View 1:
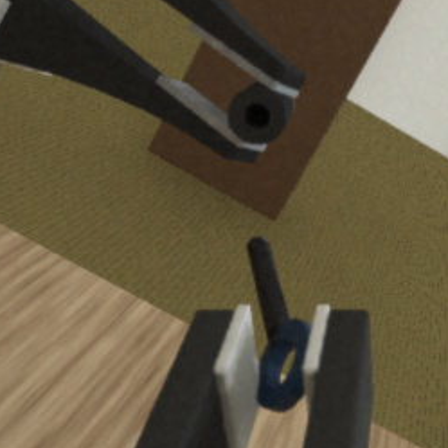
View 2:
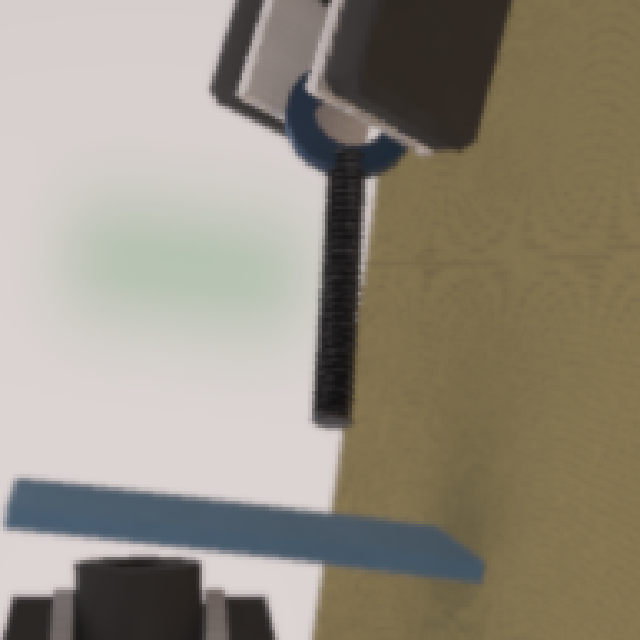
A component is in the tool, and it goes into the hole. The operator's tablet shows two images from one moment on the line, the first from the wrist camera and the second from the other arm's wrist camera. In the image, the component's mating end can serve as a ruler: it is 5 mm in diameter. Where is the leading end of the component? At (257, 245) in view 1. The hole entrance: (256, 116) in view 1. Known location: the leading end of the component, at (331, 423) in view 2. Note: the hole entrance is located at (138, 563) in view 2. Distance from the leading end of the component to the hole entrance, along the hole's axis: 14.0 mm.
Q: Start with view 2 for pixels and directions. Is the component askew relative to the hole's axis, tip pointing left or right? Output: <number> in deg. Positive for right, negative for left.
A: -5

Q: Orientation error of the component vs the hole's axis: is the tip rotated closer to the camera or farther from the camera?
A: Closer

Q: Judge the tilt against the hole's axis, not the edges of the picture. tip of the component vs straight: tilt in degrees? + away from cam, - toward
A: -20°

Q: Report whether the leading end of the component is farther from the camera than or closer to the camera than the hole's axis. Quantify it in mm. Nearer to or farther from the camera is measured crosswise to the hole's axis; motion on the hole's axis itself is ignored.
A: Farther, 16.4 mm

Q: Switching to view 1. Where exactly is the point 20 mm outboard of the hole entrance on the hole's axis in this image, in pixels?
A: (246, 127)

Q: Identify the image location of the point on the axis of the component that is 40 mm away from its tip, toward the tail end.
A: (287, 365)

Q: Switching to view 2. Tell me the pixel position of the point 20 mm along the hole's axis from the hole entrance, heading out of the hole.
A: (136, 368)

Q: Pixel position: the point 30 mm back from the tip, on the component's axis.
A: (345, 189)

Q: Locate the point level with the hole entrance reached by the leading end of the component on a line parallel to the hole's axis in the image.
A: (331, 546)

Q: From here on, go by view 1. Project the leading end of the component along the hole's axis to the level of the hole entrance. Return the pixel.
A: (264, 228)
